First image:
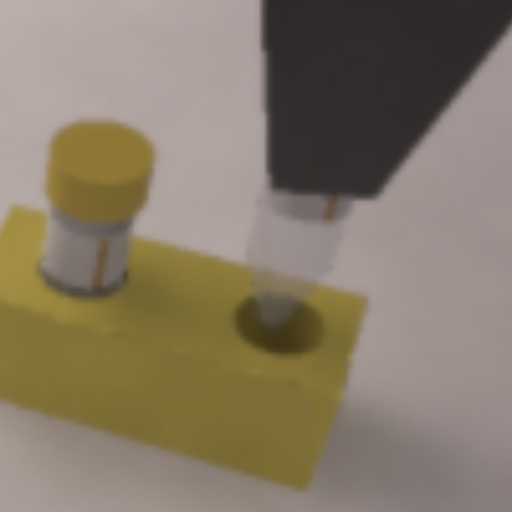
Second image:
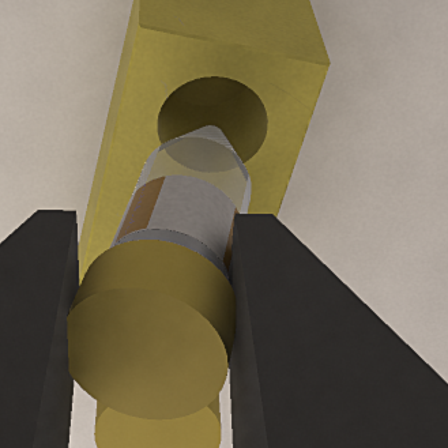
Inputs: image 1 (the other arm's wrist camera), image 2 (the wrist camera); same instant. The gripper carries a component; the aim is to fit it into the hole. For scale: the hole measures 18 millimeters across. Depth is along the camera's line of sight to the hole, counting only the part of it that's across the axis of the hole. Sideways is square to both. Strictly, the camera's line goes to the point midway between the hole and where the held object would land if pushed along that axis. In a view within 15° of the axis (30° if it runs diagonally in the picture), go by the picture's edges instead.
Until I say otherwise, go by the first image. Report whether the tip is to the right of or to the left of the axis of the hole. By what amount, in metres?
0.002 m left

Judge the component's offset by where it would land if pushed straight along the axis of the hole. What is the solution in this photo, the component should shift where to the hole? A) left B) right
B

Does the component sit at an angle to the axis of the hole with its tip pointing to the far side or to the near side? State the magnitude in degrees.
11° to the near side

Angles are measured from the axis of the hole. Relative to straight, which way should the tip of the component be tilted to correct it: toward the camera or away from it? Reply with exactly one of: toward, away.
away
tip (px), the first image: (271, 320)
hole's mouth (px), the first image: (279, 323)
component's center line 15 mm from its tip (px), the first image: (290, 252)
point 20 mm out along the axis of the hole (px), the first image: (304, 244)
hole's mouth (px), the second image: (212, 125)
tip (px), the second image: (211, 136)
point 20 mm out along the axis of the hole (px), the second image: (218, 195)
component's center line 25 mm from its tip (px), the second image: (184, 223)
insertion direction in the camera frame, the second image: [0.00, -0.51, 0.86]
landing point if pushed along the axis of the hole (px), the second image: (211, 135)
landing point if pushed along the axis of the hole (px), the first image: (270, 322)
